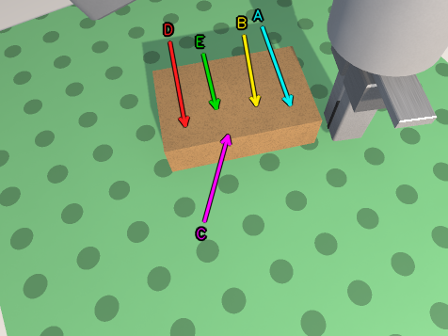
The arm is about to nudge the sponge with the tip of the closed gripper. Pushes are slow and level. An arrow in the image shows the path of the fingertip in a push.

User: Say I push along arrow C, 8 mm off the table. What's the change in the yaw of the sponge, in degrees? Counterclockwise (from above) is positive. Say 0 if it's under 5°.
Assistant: 0

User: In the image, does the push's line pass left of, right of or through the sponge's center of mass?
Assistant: Through it

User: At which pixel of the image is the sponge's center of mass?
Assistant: (234, 107)

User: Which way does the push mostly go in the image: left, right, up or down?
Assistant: up

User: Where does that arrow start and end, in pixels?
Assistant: From (204, 221) to (227, 135)
